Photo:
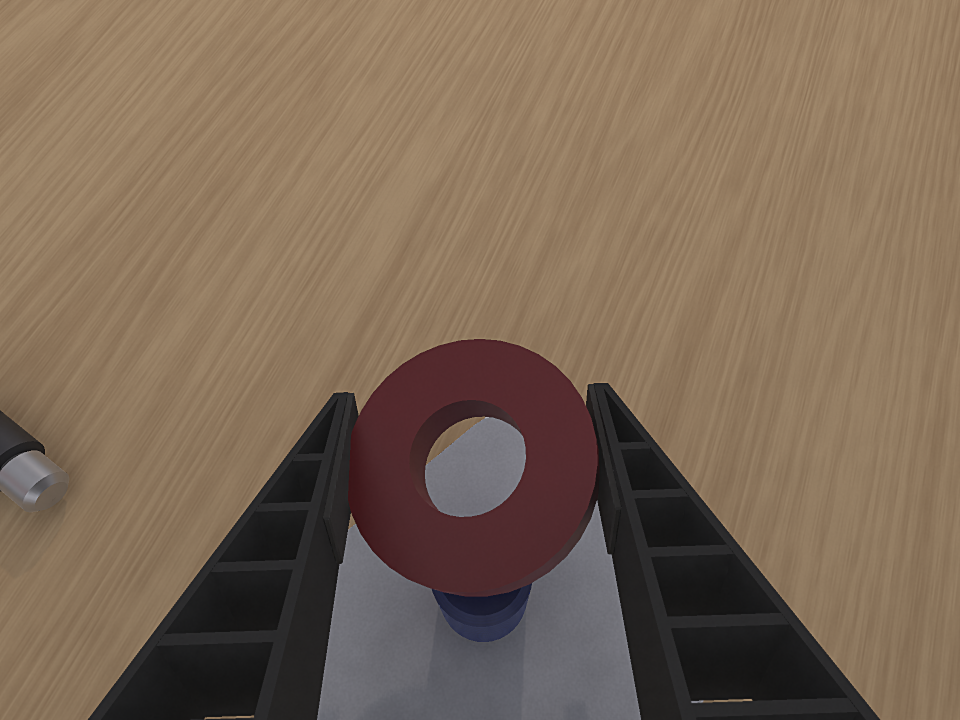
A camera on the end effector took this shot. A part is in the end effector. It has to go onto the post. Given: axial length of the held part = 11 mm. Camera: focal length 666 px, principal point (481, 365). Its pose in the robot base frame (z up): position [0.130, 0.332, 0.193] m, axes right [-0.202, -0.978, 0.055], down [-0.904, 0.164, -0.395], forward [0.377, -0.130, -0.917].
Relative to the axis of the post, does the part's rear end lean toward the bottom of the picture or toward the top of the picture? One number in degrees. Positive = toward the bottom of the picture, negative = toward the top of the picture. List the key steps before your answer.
Leading end at (478, 469)
10 mm back along its center line: (467, 457)
If it were straight, that would be at (477, 452)
The difference has a component of 4.1 px toward the bottom of the picture
At about 4.87 px/mm, that's 4.1 / 4.87 = 0.8 mm
Its rear end leans asin(0.8 / 10) = 5° that way, so its leading end points toward the top of the picture
Answer: 5
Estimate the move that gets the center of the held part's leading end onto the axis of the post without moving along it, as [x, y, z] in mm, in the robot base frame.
[-17.0, 3.3, 1.4]
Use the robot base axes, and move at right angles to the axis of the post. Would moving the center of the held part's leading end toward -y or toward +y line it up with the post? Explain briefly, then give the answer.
Move to the right ≈ 0.3 mm, along [-0.20, -0.98, 0.07]
Move toward the bottom of the picture ≈ 17.4 mm, along [-0.98, 0.21, 0.08]
y: 0.3 × -0.98 + 17.4 × 0.21 = 3.4 mm
Answer: +y
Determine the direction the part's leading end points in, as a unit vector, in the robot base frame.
[-0.05, -0.26, -0.96]
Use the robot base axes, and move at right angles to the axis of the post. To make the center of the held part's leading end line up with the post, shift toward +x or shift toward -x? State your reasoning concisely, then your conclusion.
Move to the right ≈ 0.3 mm, along [-0.20, -0.98, 0.07]
Move toward the bottom of the picture ≈ 17.4 mm, along [-0.98, 0.21, 0.08]
x: 0.3 × -0.2 + 17.4 × -0.98 = -17.1 mm
Answer: -x
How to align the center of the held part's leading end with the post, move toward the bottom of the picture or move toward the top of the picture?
down
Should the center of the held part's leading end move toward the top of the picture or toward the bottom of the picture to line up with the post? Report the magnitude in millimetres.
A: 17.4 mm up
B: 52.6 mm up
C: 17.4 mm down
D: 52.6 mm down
C
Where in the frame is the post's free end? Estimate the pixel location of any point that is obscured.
(481, 569)
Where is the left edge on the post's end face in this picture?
(437, 570)
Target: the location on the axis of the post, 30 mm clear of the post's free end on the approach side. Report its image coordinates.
(477, 535)
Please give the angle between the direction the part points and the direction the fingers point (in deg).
63
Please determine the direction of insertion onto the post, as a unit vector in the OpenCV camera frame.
[0.02, 0.47, 0.88]
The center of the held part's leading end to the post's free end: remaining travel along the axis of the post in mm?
Hard to tell from nearly end-on: about 7 to 23 mm. A look from the side would settle it.
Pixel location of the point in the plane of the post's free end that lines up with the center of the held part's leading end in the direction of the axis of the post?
(479, 491)
